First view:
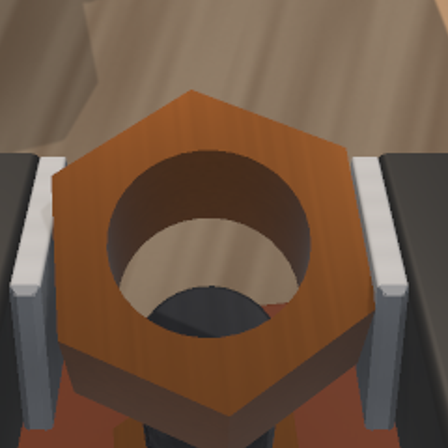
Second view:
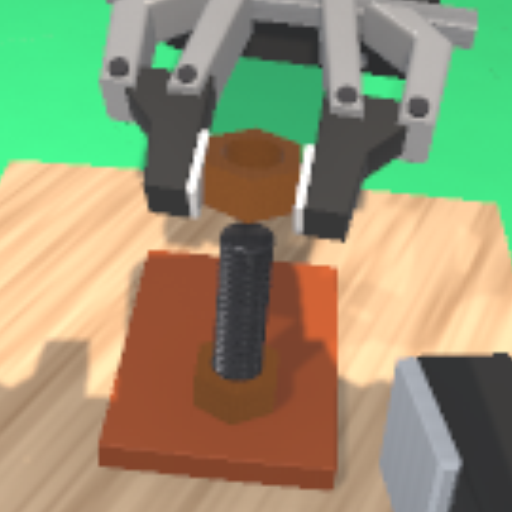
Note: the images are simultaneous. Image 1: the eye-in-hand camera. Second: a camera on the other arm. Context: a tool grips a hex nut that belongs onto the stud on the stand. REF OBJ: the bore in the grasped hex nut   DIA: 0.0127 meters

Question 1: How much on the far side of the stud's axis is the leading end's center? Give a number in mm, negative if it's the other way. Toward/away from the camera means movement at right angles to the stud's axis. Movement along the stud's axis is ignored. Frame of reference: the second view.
-0.3

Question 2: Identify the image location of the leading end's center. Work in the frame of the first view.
(208, 300)

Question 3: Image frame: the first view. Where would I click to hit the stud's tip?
(208, 354)

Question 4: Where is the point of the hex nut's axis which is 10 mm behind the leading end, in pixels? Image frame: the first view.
(208, 241)

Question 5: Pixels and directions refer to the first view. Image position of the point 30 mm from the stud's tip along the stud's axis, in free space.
(208, 172)

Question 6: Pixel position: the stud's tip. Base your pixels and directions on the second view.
(247, 235)

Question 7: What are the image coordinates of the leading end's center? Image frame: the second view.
(250, 195)

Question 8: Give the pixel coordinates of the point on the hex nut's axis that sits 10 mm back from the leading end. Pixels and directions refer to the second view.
(253, 153)

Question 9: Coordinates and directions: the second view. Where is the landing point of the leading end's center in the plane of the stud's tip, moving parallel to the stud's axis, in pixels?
(247, 236)

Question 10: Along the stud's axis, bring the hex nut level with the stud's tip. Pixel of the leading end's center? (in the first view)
(208, 350)

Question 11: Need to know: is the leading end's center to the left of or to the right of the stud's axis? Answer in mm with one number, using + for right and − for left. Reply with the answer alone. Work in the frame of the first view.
0.0
